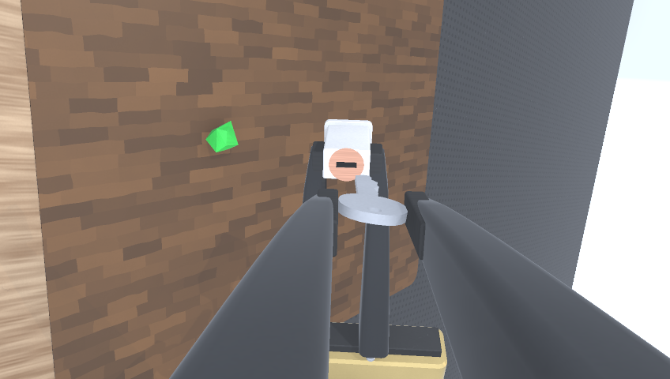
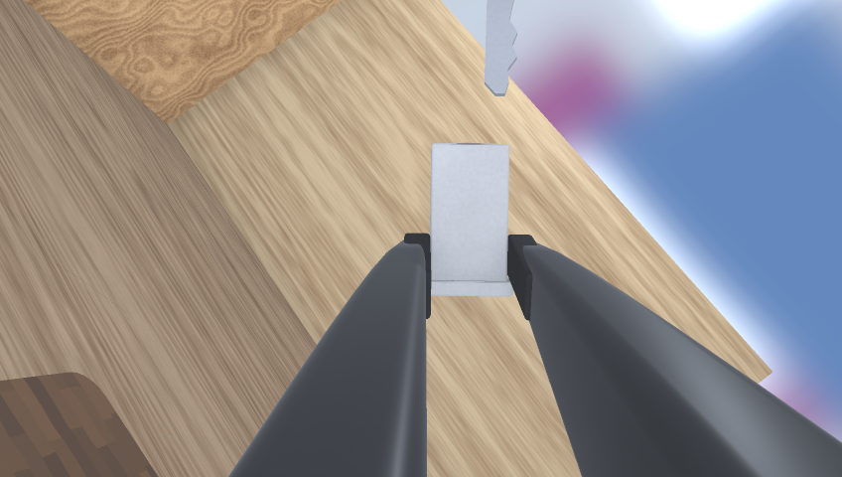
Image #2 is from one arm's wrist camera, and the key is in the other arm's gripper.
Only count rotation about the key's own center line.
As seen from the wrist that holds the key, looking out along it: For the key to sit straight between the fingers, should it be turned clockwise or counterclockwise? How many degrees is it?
counterclockwise, 7°
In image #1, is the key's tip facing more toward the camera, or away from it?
away
